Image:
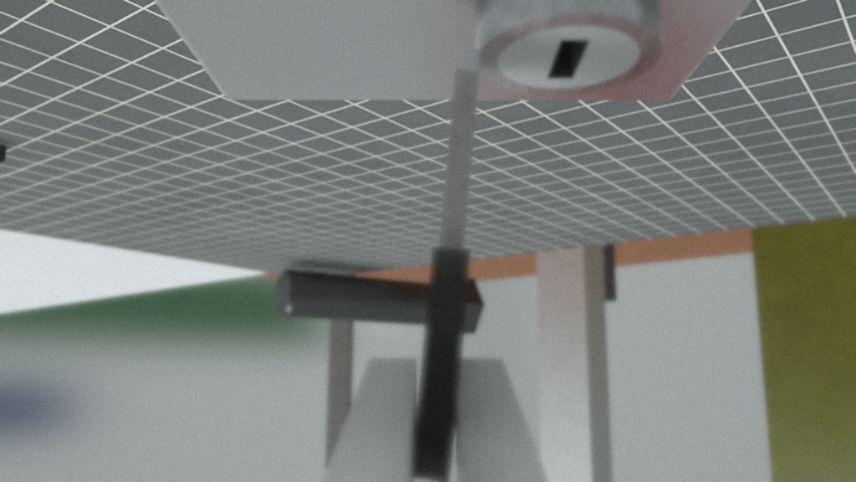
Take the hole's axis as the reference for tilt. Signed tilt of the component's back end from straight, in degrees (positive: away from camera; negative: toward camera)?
+6.3°

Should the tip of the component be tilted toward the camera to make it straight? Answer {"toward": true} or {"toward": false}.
{"toward": false}

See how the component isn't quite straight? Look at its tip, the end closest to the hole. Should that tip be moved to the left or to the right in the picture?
Left

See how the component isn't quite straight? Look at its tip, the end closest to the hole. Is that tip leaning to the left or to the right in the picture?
Right

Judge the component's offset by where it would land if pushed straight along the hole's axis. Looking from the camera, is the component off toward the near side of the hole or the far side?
Near side

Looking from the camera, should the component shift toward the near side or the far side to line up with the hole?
Far side

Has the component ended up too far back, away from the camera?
No

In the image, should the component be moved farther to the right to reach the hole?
Yes

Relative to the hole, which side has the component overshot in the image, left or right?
Left

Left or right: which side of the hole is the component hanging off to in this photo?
left
